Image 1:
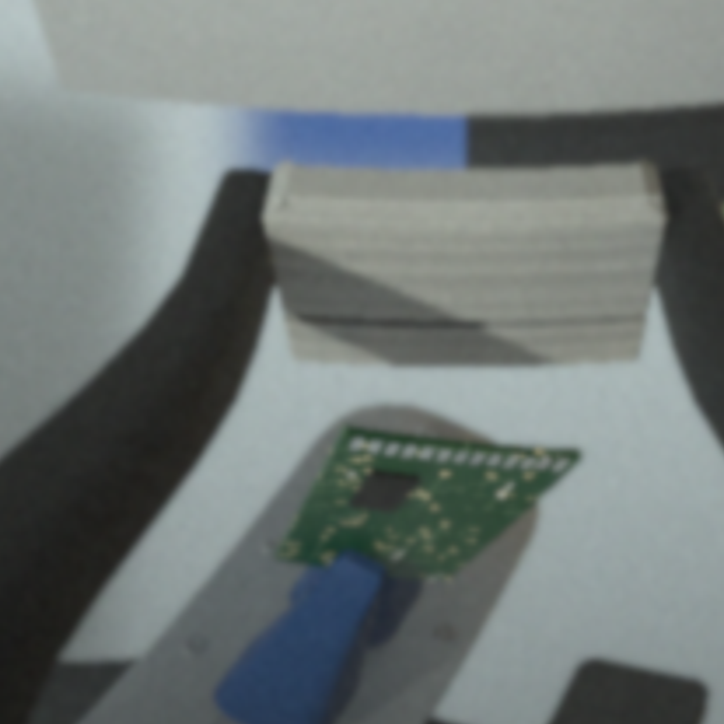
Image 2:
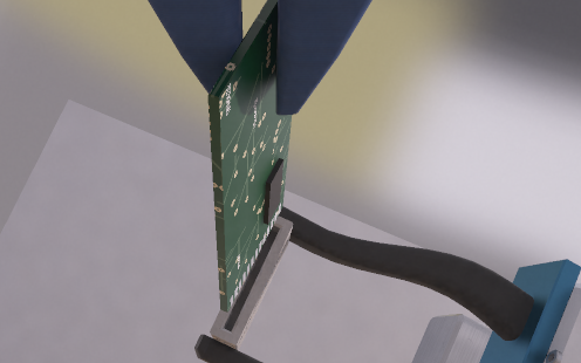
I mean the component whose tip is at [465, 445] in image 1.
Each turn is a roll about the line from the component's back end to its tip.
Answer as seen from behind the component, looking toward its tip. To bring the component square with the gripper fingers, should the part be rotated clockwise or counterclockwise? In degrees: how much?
Counterclockwise, 25 degrees

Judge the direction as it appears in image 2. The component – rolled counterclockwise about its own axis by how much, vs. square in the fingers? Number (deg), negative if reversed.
-25

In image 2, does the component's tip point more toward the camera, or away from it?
Away

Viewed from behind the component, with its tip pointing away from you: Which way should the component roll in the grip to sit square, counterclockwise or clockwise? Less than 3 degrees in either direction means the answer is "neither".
Counterclockwise

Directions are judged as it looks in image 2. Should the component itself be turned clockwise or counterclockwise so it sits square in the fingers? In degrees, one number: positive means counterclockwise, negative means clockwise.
25
